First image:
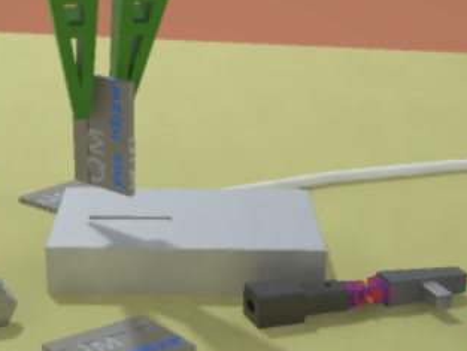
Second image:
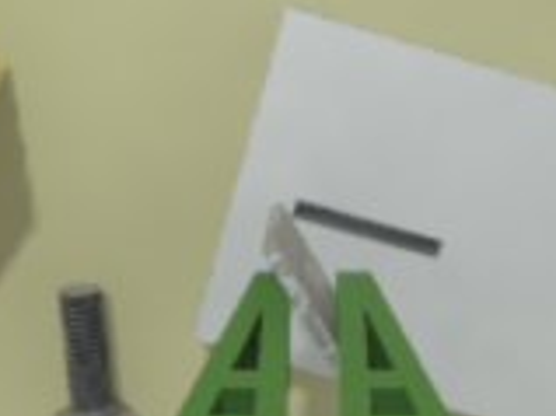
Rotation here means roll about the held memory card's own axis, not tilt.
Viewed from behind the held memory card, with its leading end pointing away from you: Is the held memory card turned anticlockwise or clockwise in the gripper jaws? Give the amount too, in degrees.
anticlockwise, 30 degrees
